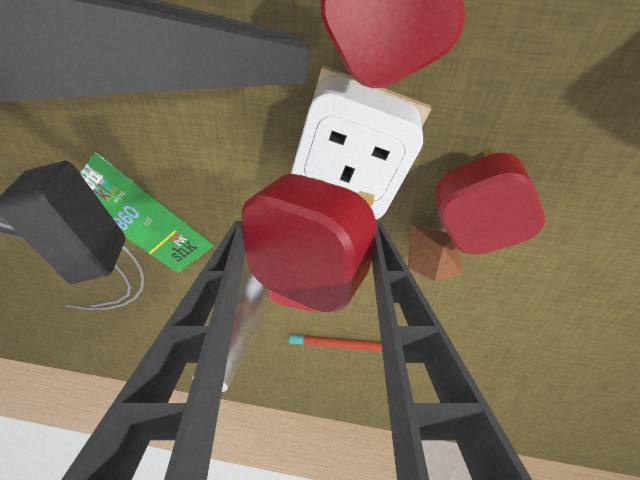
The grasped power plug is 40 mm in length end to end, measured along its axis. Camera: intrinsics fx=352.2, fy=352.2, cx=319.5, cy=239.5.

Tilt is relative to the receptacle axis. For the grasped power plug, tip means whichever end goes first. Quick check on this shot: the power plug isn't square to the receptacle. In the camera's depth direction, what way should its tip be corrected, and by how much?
Toward the camera, 3.7°

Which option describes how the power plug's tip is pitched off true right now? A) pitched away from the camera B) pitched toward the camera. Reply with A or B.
A

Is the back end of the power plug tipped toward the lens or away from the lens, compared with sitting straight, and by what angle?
Toward the lens, 3.7°

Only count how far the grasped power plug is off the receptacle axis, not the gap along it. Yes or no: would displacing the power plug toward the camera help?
Yes

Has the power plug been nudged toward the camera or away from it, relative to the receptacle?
Away from it

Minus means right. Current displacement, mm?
1.1 mm

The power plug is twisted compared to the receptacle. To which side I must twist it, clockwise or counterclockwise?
Clockwise

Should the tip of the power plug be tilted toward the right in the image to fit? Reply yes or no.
no
